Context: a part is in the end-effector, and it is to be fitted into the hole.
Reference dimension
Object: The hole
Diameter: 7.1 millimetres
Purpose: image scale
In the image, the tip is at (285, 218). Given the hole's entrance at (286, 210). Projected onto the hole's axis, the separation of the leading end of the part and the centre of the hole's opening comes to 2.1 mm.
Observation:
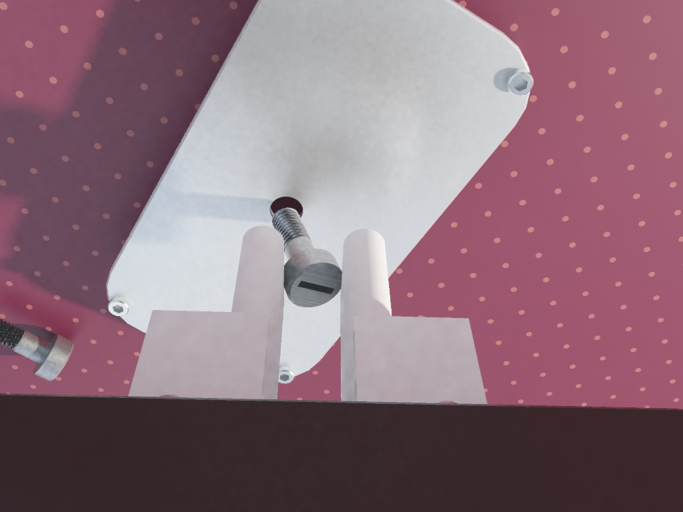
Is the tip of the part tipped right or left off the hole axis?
left
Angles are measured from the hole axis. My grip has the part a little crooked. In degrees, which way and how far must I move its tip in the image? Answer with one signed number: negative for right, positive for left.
-18°
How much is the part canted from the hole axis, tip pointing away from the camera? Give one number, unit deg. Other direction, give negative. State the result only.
-3
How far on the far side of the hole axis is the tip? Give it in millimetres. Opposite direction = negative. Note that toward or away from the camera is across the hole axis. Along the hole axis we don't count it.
+0.6
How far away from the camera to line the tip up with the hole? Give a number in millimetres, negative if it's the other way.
-0.6
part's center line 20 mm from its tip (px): (313, 280)
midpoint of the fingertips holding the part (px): (312, 274)
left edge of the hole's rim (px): (269, 209)
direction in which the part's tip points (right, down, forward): [-0.32, -0.63, 0.70]
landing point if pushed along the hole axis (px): (285, 212)
